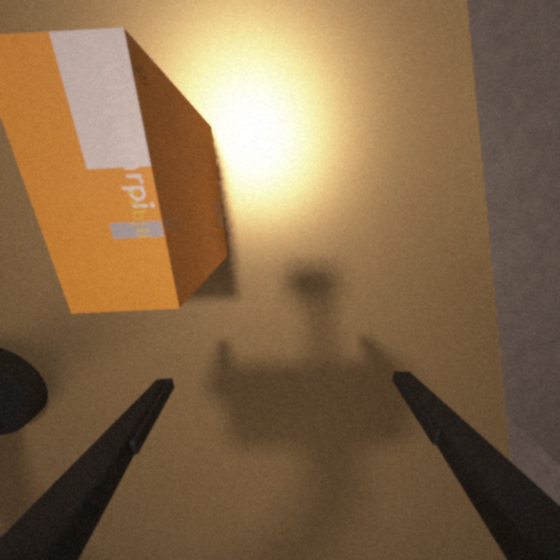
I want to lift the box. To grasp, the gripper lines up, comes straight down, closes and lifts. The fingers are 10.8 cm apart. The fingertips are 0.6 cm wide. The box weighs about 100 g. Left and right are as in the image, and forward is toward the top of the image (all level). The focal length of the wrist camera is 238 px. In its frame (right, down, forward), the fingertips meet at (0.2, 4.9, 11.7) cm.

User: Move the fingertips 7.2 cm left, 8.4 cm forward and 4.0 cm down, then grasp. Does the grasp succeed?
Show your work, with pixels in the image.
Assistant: Open fingertips: (48, 203) and (248, 197)
Their height above the table: 5.4 cm
Way in: clear.
The fingers overlap it by 4.5 cm from their tips.
Width at the pads: 4.5 cm
Once gripped, the pads press on it head-on.
Weight: about 100 g
Center of mass: (158, 197), 0.4 cm horizontally from the middle of where it's gripped
The pads can hold that.
Answer: Yes
